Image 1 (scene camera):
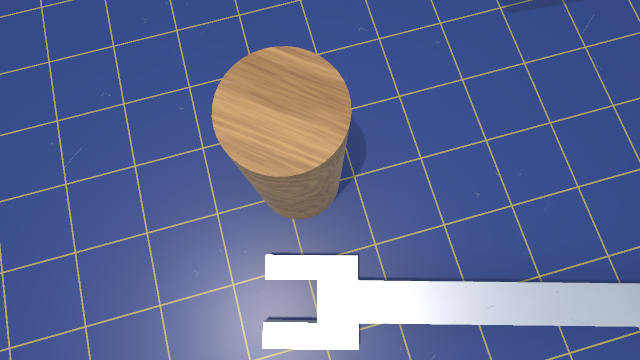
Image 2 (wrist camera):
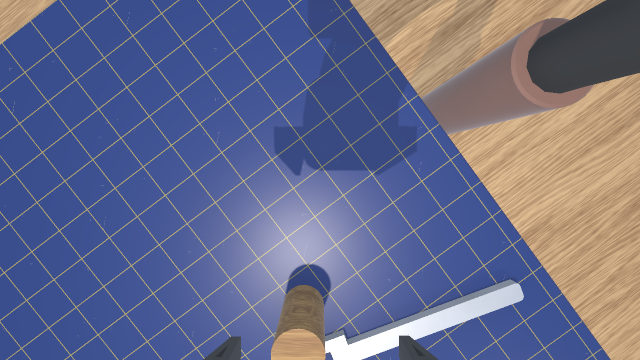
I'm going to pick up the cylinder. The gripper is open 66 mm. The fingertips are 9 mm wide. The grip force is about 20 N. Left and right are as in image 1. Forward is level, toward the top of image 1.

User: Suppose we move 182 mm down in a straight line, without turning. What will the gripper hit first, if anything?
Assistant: Nothing
